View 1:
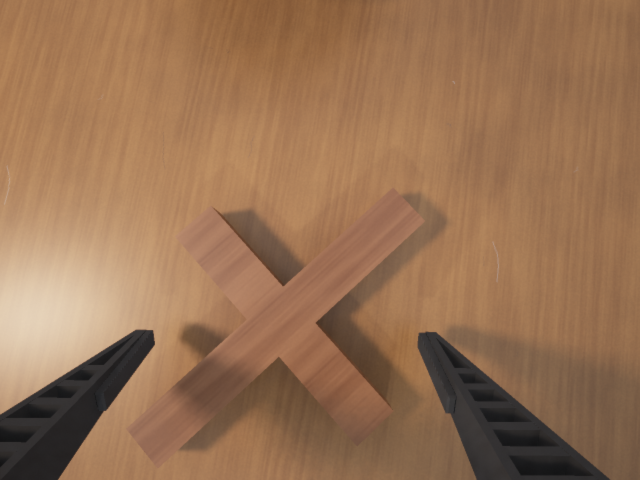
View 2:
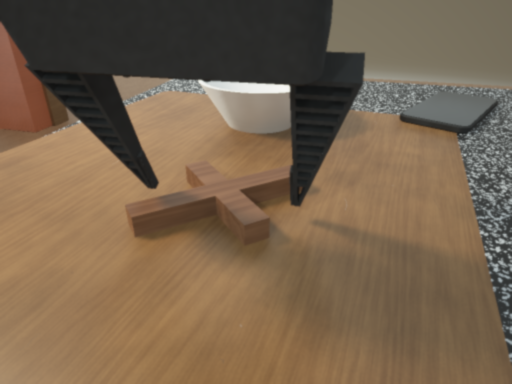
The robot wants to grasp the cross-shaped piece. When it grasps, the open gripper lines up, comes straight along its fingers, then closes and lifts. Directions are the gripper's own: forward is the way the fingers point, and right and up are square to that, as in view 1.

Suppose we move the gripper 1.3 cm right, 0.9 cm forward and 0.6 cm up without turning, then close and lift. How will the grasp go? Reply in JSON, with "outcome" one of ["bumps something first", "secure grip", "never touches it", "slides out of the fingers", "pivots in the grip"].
{"outcome": "secure grip"}

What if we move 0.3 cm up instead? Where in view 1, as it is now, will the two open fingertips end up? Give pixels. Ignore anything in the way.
(153, 328) and (418, 331)
